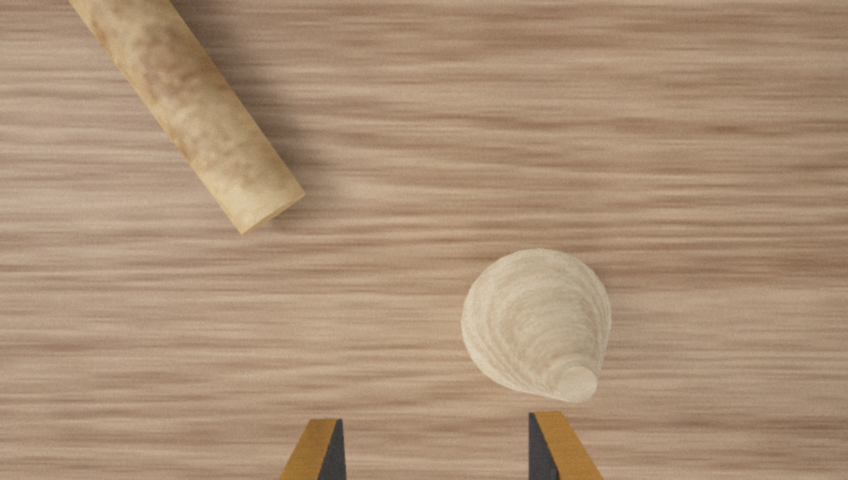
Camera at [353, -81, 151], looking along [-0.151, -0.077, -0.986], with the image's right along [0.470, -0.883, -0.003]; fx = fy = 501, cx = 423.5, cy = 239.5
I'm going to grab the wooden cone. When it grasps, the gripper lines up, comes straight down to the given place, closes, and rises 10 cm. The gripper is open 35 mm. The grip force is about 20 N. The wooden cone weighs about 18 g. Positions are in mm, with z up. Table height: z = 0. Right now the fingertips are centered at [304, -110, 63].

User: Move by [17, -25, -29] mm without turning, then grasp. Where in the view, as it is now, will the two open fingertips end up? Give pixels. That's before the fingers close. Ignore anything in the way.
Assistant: [486, 378] and [627, 373]

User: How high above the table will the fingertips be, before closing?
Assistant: 33 mm

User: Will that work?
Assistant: Yes.

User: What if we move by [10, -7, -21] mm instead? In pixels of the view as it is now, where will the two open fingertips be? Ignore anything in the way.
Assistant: [406, 386] and [557, 381]

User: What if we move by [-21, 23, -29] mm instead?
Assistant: [245, 421] and [384, 416]

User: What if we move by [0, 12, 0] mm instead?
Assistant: [290, 437] and [473, 431]

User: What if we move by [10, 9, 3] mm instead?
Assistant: [324, 407] and [518, 400]

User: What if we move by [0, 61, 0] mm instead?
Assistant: [48, 319] and [239, 312]

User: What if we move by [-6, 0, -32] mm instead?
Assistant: [355, 405] and [491, 400]
